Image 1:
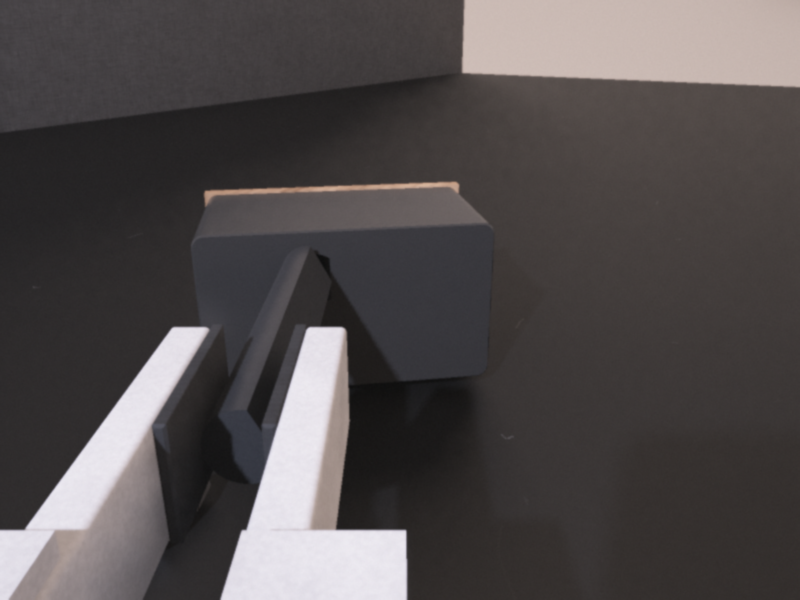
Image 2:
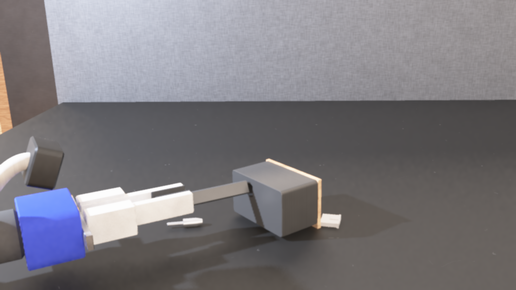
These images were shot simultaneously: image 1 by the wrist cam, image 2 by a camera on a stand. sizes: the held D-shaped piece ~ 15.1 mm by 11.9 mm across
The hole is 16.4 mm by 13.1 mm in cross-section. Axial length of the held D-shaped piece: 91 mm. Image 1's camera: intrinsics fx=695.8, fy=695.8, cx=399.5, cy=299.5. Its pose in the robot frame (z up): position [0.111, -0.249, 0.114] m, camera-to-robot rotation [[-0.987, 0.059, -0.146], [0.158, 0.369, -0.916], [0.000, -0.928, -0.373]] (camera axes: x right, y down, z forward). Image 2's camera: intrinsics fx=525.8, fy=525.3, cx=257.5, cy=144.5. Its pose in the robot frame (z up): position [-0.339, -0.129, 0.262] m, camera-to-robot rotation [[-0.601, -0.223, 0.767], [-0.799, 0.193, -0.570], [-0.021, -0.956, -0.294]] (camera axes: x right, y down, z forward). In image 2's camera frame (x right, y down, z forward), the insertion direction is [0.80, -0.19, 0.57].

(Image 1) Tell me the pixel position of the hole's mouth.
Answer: x=314, y=279

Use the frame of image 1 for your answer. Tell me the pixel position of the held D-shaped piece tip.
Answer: x=308, y=270

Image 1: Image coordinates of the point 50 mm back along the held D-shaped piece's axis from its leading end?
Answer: x=281, y=344

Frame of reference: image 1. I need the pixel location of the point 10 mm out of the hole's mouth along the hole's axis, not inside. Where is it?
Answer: x=315, y=291

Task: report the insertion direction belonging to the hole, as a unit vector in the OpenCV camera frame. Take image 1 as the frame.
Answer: [-0.16, -0.37, 0.92]

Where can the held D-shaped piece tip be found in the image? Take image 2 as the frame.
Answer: x=246, y=187

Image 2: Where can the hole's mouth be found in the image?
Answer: x=250, y=190

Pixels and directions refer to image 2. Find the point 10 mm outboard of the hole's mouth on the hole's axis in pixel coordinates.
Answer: x=242, y=192

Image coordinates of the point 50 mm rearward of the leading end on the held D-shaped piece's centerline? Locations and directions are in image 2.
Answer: x=204, y=196

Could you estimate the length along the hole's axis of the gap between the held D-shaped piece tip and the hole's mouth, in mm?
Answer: 4 mm

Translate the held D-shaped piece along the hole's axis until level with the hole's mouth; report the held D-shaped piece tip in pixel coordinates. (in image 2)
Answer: x=249, y=186

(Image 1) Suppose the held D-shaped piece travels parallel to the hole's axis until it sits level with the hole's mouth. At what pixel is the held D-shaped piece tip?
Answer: x=308, y=266

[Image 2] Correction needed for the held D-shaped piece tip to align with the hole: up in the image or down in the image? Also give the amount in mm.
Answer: down, 5 mm

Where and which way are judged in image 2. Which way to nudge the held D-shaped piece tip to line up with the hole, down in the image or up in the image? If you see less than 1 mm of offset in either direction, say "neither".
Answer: down

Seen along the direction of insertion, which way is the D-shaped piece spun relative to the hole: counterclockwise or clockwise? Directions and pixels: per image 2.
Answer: It's spun counterclockwise.

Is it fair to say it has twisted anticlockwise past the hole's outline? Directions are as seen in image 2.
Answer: Yes

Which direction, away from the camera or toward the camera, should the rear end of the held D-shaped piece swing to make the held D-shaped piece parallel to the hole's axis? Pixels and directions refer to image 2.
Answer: toward

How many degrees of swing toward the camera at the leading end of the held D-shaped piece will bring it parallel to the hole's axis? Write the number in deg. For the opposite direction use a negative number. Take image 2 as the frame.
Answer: -8

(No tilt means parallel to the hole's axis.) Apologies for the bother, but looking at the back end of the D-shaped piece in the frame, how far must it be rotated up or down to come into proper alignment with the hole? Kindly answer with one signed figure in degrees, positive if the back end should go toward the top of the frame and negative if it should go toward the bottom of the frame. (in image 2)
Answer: -4°

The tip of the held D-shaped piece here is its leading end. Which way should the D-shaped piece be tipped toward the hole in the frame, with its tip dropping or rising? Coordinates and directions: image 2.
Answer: rising

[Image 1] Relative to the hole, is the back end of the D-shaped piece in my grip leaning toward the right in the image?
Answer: No
